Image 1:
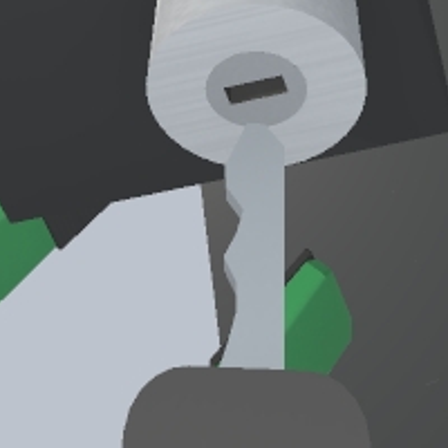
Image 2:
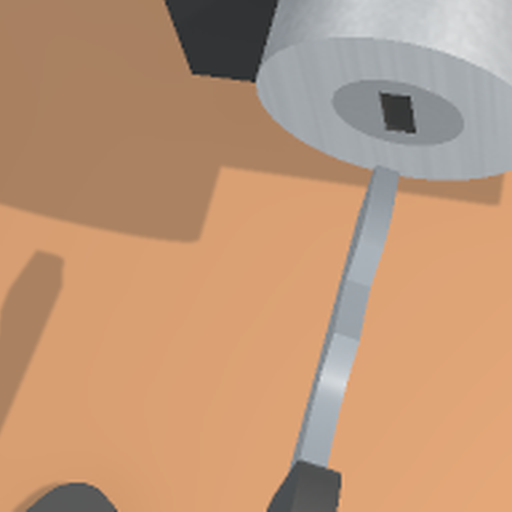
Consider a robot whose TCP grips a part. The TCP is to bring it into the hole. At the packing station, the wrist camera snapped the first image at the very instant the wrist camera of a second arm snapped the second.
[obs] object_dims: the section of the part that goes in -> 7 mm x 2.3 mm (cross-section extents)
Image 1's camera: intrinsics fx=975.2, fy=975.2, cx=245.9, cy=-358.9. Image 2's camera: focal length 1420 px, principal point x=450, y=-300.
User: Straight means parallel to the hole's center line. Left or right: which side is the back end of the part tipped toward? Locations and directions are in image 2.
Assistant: Left
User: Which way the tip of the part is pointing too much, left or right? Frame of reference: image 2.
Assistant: It points too much to the right.
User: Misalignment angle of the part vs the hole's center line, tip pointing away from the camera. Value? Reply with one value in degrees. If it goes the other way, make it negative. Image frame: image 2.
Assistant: 2
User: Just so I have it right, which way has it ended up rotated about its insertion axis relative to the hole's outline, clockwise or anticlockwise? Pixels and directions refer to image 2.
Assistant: Clockwise
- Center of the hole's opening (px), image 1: x=256, y=89
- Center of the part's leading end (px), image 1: x=255, y=130
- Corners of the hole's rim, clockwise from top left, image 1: x=223, y=87, x=282, y=74, x=288, y=92, x=230, y=104
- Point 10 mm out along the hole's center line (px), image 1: x=255, y=158
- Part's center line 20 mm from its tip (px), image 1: x=250, y=299
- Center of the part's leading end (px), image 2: x=385, y=172
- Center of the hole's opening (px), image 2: x=398, y=113
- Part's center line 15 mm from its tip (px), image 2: x=344, y=332
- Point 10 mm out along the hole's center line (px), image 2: x=377, y=213
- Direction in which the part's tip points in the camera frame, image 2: [0.21, -0.69, 0.69]
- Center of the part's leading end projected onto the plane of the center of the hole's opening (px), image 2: x=398, y=113
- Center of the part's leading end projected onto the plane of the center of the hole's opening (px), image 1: x=255, y=89
